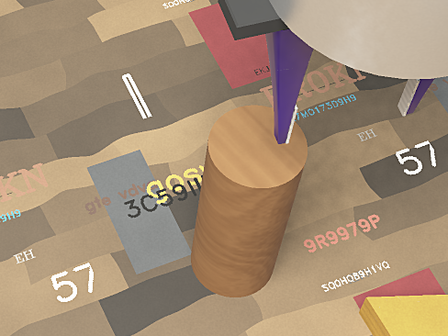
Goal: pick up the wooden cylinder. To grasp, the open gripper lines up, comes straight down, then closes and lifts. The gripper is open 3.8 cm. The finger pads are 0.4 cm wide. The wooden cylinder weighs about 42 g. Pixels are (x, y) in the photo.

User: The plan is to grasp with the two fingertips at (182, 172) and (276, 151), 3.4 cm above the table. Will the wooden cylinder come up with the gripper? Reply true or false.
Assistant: false
